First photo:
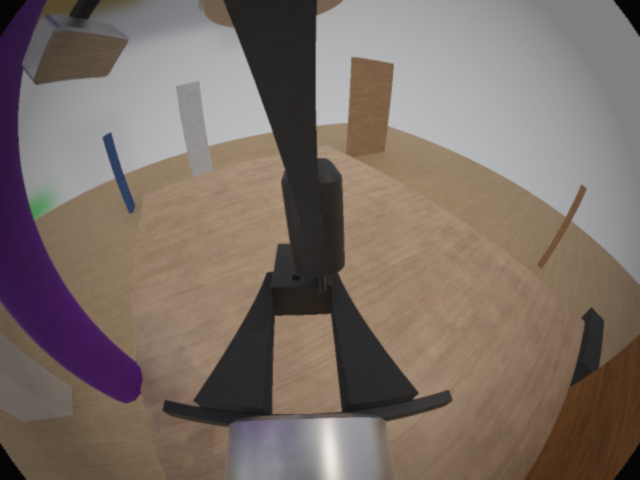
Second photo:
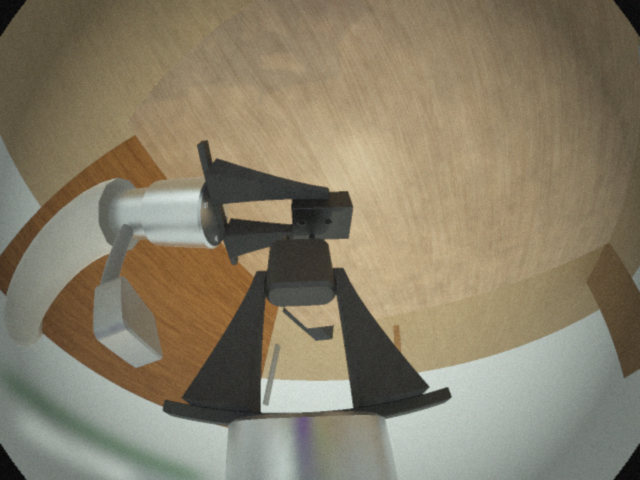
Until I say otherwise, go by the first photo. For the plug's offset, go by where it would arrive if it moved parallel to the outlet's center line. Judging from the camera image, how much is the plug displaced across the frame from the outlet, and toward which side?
12.3 mm toward the right
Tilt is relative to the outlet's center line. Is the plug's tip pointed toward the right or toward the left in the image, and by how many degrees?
Toward the right, 5°
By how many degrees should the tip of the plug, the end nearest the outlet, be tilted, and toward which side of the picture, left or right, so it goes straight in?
5° to the left
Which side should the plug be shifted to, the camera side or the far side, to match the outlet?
The far side, 11.7 mm.
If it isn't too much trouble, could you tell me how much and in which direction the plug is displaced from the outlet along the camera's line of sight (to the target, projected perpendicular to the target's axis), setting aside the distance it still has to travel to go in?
11.7 mm toward the camera
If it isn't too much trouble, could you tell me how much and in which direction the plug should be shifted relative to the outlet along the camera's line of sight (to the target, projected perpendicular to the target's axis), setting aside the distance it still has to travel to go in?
11.7 mm away from the camera
